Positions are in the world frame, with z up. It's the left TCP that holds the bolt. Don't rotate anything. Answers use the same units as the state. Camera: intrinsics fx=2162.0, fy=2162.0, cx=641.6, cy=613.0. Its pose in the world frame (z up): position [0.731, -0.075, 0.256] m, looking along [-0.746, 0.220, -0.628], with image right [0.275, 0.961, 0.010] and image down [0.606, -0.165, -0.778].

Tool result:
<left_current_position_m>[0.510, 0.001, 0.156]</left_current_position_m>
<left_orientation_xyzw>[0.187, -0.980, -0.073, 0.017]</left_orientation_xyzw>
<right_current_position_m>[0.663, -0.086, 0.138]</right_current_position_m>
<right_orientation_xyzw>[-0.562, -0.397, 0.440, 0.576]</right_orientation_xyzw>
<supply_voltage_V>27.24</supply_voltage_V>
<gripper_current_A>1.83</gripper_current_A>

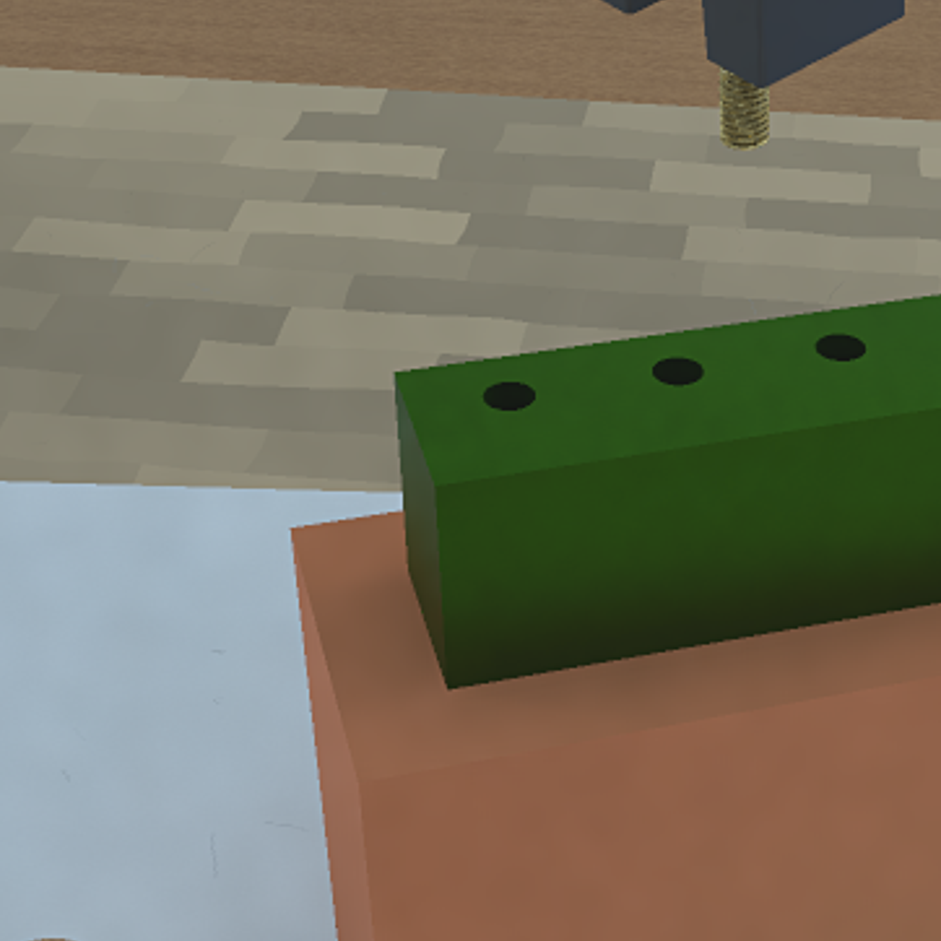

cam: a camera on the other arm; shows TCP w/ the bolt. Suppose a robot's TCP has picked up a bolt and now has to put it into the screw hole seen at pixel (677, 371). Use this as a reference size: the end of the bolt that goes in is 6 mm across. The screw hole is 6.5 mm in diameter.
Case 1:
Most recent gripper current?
1.83 A

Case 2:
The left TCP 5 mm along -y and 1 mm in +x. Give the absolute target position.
[0.511, -0.004, 0.156]

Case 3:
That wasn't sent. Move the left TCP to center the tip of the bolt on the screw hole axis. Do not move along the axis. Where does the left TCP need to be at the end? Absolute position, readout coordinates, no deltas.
[0.513, -0.007, 0.156]
